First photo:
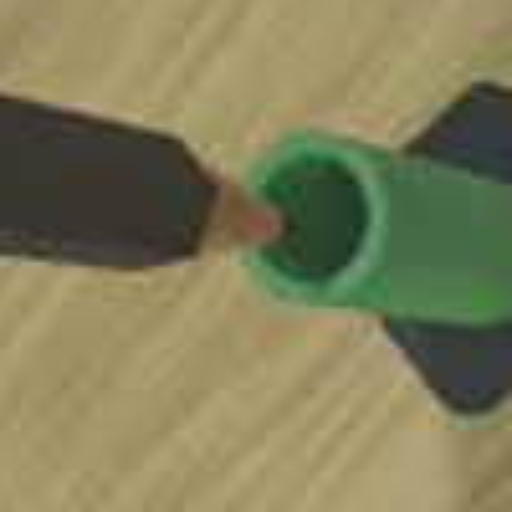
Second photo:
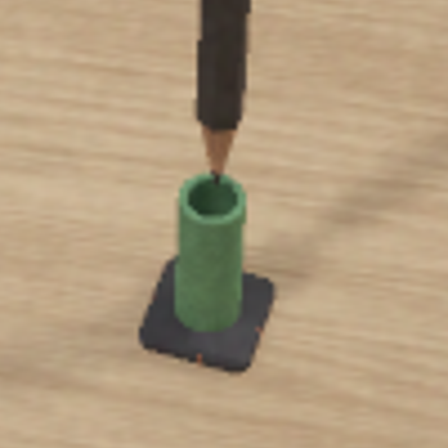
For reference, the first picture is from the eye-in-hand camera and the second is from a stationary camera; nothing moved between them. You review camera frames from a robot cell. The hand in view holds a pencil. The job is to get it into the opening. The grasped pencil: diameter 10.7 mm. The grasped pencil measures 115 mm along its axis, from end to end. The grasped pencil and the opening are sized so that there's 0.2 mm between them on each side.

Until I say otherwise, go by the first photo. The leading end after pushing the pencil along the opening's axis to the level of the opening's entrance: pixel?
(313, 232)
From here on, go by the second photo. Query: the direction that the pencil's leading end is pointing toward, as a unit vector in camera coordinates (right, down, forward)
[0.05, 0.70, 0.71]
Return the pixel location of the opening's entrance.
(212, 197)
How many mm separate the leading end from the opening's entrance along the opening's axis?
3.1 mm
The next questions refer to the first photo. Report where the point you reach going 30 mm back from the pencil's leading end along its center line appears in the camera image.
(104, 195)
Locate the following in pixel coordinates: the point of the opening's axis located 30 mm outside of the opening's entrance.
(120, 180)
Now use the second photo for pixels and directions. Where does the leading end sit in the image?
(216, 183)
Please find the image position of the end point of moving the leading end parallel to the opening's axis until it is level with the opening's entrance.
(215, 193)
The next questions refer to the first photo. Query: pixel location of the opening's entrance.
(307, 217)
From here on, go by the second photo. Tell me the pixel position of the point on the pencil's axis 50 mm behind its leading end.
(223, 27)
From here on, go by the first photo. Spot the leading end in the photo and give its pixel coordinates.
(296, 229)
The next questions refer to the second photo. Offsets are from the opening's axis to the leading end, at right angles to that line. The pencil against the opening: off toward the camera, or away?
away
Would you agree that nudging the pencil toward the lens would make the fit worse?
No
